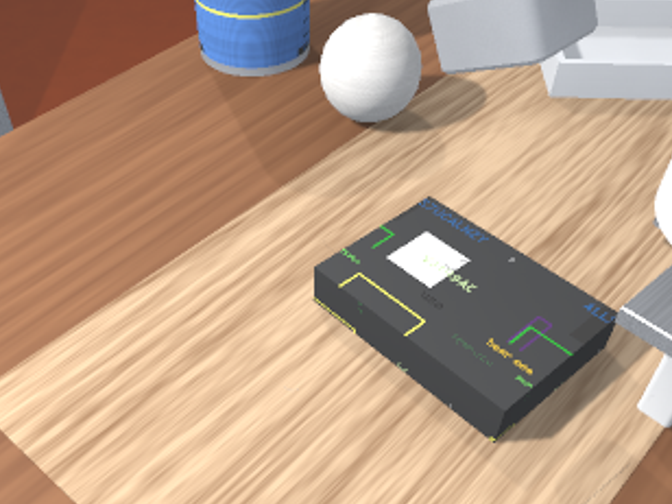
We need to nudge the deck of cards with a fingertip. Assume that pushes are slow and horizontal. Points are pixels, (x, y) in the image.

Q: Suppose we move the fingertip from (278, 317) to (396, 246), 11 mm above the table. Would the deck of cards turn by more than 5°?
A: Yes.
